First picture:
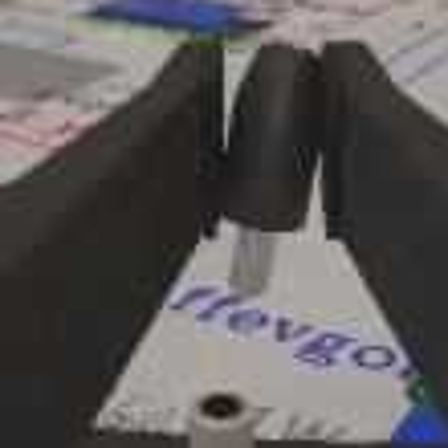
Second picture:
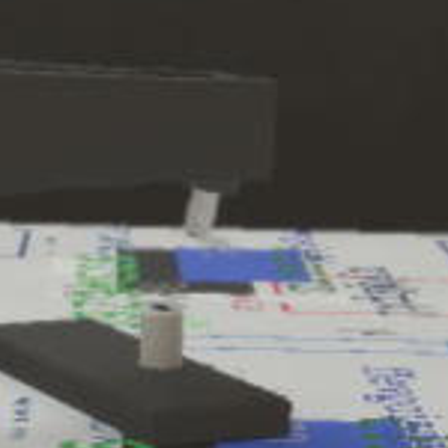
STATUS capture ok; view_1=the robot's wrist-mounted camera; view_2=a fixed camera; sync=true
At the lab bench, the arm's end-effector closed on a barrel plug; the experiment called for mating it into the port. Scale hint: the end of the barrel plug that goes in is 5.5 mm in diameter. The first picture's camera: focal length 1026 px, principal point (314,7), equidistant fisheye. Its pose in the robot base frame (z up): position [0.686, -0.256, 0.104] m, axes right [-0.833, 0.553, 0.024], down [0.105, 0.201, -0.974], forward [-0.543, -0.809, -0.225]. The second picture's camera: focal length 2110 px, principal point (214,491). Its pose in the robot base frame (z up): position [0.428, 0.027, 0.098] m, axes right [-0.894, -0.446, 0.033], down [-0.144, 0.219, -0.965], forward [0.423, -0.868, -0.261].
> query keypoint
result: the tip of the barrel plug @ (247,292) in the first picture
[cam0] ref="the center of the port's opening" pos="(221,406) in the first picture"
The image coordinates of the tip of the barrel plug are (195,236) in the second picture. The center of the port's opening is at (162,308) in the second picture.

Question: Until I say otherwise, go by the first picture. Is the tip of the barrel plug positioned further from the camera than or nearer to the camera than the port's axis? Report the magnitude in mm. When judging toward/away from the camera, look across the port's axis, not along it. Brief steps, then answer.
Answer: The first picture: tip at (247,292), port at (221,406)
The second picture: tip at (195,236), port at (162,308)
Let g be the gap along the axis, d the offset away from the first picture's camera, and s the offset to the right in the first picture
s ≈ 3.8 mm
In the first picture it looks 15.6 mm out along the axis: 0.82 g + 0.58 d - 0.01 s = 15.6
In the second picture it looks 6.5 mm across the axis (right is positive): 0.84 d + 0.55 s = 6.5
Solving: g = 15.4 mm, d = 5.2 mm
=> Further, 5.2 mm

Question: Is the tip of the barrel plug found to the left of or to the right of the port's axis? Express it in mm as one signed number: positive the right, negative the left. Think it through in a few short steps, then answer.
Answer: Tip at (247,292), port at (221,406)
Gap along the axis ≈ 15.4 mm
Pushed straight in, it lands at (247,385)
Its miss has a component of 27.1 px to the right
Scale that way ≈ 7.17 px/mm
Offset = 27.1 / 7.17 = 3.8 mm
=> 3.8

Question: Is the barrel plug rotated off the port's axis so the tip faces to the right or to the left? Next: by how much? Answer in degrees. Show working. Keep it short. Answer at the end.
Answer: Tip at (247,292)
30 mm back along its center line: (284,78)
If it were straight, that would be at (248,81)
The difference has a component of 37.9 px to the right
At about 7.85 px/mm, that's 37.9 / 7.85 = 4.8 mm
Its top leans asin(4.8 / 30) = 9° that way, so its tip points to the left
=> Left, 9°

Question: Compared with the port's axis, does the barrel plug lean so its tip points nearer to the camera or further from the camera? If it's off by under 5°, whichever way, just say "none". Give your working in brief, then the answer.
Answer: If it were straight, the barrel plug would be seen about 61° from end-on
It's seen about 69° from end-on
Its top leans 69 - 61 = 8° further from the camera, so its tip points nearer to the camera
=> Nearer
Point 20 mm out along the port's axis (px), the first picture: (218,281)
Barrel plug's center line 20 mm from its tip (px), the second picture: (217,143)
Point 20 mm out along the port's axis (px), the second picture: (164,213)
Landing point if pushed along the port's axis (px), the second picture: (193,309)
